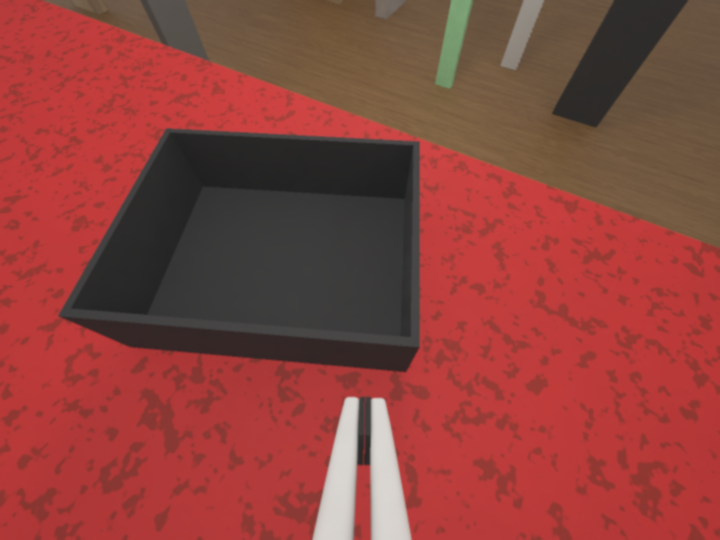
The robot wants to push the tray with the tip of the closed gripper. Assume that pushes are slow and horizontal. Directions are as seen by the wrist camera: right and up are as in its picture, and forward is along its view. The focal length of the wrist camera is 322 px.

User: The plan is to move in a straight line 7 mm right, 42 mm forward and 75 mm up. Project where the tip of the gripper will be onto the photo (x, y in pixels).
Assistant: (376, 234)

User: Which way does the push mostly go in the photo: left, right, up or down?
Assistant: up

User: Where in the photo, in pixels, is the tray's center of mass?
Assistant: (281, 249)

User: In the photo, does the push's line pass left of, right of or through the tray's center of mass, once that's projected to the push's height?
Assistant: Right of it

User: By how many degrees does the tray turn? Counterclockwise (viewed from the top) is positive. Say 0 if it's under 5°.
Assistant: 27
